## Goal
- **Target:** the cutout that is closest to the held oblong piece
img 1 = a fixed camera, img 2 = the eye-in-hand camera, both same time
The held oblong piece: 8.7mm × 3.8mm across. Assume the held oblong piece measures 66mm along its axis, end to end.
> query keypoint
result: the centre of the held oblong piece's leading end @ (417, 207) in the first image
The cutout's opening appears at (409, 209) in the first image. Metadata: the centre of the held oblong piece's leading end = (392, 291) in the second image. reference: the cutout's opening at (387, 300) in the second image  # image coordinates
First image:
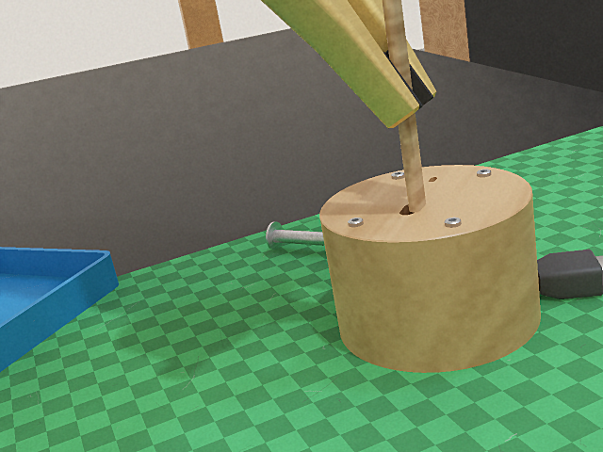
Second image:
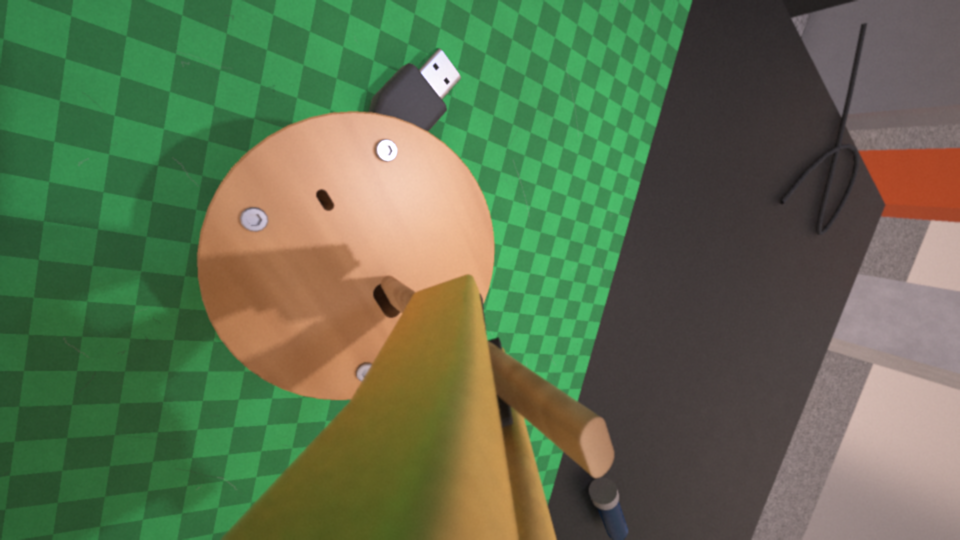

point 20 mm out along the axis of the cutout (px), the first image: (401, 149)
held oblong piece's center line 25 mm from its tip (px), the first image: (408, 131)
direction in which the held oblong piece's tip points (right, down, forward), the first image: [0.17, 0.92, 0.35]
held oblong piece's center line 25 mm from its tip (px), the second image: (436, 324)
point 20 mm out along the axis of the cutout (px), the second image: (419, 328)
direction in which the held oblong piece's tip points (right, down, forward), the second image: [-0.52, -0.22, 0.82]
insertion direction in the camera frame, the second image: [-0.52, -0.22, 0.82]
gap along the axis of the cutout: 0 mm
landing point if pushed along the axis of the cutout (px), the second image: (392, 291)
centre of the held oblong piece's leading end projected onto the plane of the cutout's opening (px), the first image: (417, 207)
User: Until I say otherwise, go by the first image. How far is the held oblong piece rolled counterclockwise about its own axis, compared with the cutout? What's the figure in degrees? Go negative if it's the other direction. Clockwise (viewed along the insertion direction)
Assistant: -3
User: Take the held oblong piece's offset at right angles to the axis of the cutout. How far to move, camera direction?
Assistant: 1 mm toward the camera.
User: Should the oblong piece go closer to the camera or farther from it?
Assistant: Closer
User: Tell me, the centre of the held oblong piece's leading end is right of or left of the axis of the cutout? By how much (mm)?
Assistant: 3 mm right
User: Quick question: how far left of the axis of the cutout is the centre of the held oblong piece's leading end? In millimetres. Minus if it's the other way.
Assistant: -3
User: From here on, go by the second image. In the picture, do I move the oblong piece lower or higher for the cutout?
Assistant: Move it lower in the picture.
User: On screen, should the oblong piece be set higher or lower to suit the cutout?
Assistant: lower
